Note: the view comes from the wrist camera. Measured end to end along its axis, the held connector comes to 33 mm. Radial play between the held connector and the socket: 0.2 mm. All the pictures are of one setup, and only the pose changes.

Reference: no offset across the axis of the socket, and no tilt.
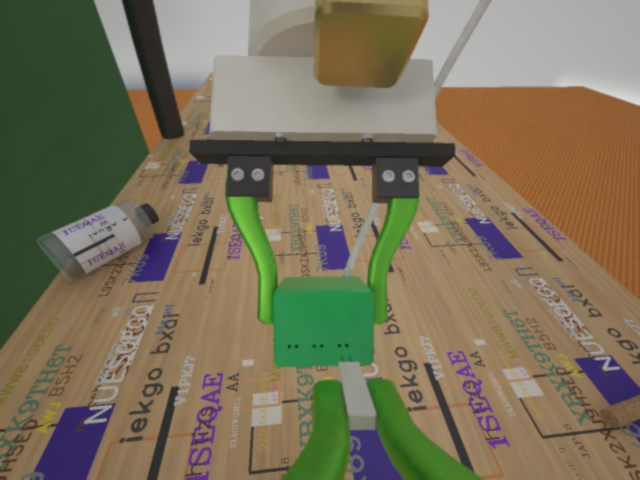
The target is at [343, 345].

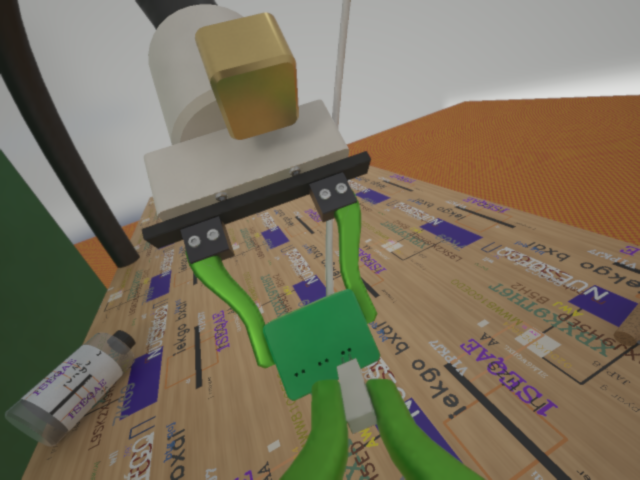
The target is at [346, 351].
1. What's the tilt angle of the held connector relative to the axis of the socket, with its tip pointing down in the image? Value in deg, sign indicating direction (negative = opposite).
-14
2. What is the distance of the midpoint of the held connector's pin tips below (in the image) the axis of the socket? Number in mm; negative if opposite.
0.1
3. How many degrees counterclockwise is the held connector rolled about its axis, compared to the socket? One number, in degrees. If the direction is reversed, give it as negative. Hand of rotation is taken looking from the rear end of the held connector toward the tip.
1
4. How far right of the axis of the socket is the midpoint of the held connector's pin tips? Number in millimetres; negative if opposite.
-1.6
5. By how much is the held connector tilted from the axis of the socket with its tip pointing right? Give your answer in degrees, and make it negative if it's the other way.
3
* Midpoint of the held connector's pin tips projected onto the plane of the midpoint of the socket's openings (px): [341, 352]

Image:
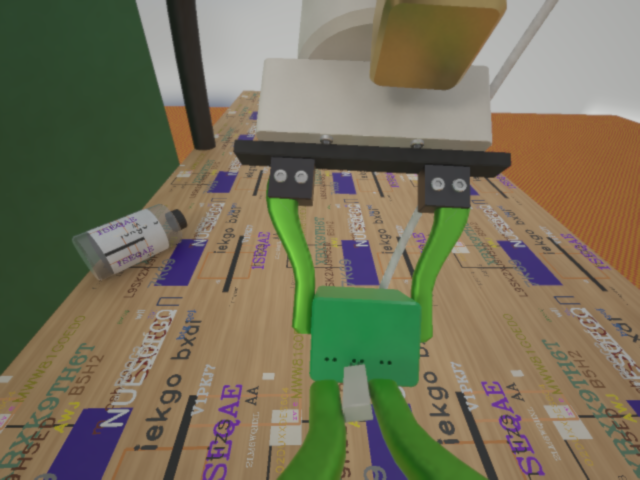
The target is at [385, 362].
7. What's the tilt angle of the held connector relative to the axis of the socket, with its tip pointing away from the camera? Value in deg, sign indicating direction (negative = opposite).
5
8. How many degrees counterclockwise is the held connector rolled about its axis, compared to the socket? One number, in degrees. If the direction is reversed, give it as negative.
12
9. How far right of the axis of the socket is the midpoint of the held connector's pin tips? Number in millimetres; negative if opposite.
-9.4
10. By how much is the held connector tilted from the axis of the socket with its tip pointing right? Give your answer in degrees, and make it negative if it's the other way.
2
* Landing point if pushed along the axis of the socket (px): [354, 363]

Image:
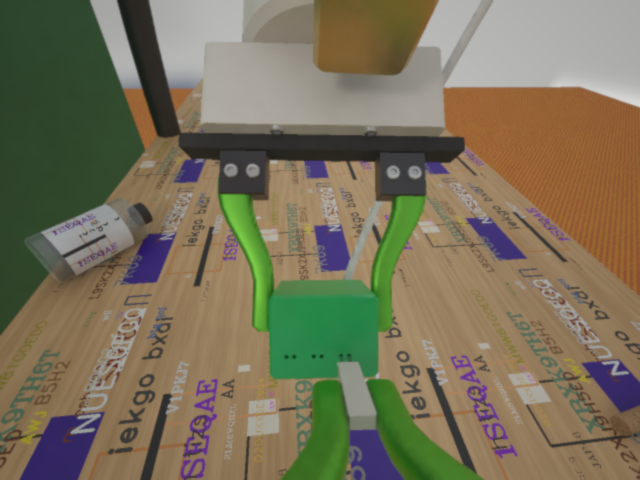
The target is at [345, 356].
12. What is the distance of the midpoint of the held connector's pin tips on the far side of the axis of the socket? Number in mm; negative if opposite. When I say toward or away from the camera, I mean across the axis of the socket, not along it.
0.0
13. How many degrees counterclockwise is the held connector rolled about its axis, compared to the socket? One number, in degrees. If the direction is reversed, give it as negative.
0
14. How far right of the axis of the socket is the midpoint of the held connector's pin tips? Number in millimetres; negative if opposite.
-0.1
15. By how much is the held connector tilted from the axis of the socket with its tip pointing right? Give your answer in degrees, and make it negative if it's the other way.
0
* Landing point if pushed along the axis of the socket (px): [344, 356]
